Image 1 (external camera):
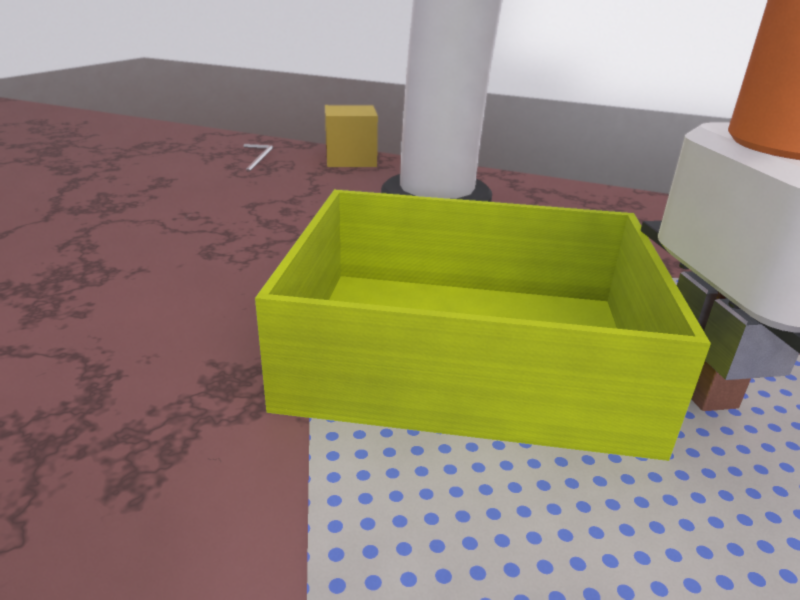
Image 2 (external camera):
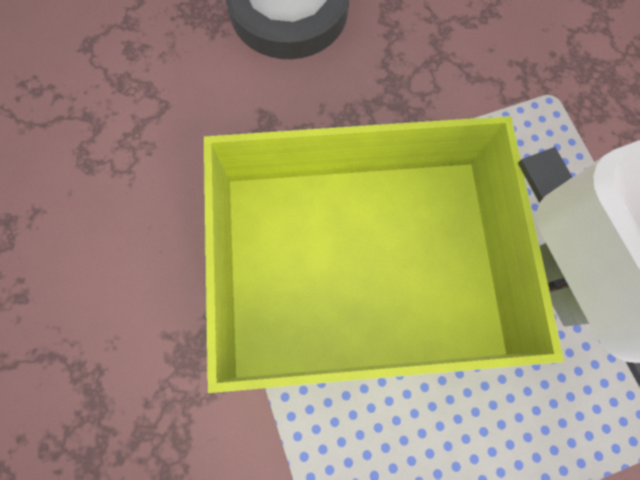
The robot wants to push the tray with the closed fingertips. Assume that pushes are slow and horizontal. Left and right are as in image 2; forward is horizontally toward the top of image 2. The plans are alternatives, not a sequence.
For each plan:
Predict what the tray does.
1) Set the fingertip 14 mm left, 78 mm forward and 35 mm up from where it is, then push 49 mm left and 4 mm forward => It slides, and turns counterclockwise by about 15° (seen from above).
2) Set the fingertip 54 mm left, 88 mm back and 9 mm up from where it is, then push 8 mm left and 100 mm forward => It slides, and turns counterclockwise by about 35° (seen from above).
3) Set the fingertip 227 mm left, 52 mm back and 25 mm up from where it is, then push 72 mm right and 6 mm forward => It slides, and turns counterclockwise by about 20° (seen from above).
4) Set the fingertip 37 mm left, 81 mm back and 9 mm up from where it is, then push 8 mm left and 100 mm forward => It slides, and turns counterclockwise by about 35° (seen from above).
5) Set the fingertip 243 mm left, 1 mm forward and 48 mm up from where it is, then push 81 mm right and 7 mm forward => It slides along with almost no turn.
